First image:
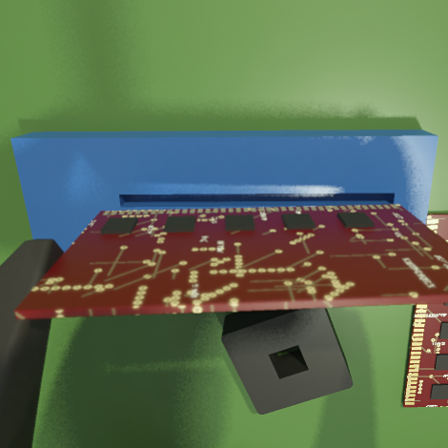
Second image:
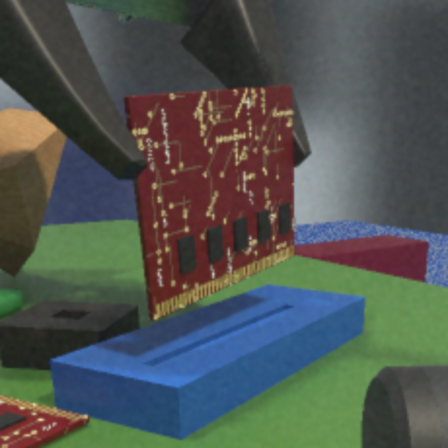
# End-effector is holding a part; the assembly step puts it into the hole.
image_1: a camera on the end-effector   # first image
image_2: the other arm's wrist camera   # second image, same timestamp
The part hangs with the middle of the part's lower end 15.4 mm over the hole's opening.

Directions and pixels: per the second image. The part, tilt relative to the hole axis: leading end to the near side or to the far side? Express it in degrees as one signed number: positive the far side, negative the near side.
4

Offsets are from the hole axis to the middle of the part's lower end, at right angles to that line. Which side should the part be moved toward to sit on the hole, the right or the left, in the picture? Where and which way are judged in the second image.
left

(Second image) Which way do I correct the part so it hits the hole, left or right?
left

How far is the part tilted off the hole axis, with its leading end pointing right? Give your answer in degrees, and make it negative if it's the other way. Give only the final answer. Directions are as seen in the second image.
2
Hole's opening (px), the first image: (256, 200)
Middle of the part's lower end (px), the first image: (253, 210)
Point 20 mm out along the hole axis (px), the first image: (255, 220)
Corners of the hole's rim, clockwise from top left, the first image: (118, 194), (394, 192), (393, 205), (120, 207)
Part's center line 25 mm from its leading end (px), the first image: (260, 242)
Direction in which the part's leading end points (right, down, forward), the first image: [-0.08, -0.40, 0.91]
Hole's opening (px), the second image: (228, 330)
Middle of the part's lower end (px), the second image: (232, 283)
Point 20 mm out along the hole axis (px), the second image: (227, 268)
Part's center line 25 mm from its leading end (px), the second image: (227, 201)
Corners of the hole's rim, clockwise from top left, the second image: (141, 363), (285, 304), (294, 306), (152, 366)
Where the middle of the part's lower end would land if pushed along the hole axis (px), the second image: (233, 331)
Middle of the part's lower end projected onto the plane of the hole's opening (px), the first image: (254, 195)
